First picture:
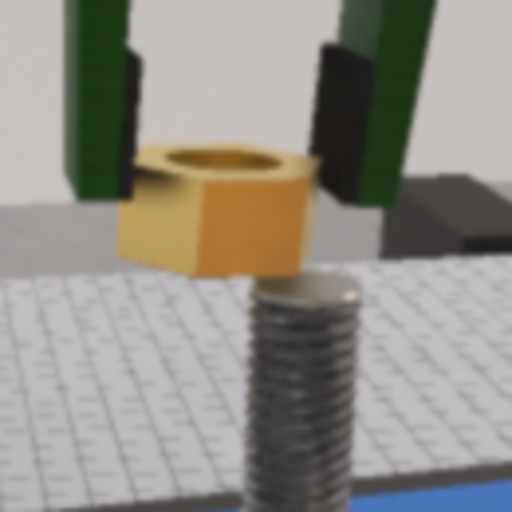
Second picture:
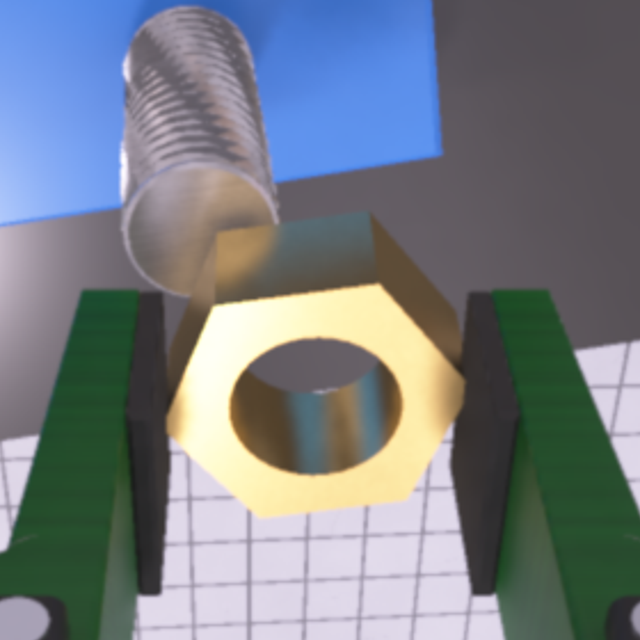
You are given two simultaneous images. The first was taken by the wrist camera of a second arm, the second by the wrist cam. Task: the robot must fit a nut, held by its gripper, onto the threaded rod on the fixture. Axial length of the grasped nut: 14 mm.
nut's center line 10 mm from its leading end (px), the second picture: (314, 386)
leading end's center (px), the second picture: (311, 328)
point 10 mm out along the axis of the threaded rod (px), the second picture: (205, 288)
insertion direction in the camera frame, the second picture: [-0.07, -0.60, 0.80]
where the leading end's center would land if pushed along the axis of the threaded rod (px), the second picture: (309, 318)

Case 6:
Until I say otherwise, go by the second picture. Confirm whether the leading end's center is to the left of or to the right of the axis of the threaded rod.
right

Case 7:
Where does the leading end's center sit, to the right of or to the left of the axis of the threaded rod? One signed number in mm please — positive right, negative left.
+9.6

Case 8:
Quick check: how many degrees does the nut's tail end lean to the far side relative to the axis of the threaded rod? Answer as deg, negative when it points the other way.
0
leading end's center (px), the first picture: (214, 255)
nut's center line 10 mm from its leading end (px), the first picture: (221, 185)
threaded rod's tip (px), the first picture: (306, 283)
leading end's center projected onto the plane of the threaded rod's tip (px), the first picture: (214, 267)

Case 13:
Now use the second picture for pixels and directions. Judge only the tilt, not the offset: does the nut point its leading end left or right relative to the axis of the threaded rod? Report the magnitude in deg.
right, 4°

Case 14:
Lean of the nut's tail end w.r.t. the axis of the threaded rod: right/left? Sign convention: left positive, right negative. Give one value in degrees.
+4
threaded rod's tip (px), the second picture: (201, 234)
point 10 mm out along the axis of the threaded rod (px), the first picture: (310, 212)

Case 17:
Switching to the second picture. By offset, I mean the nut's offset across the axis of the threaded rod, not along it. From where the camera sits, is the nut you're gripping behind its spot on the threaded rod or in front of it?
Behind

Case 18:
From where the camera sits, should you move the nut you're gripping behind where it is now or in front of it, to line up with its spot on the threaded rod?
In front

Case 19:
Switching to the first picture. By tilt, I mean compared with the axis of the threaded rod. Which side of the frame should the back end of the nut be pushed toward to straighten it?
Left

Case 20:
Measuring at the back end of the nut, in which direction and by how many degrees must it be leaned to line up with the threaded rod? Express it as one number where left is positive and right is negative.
+4°
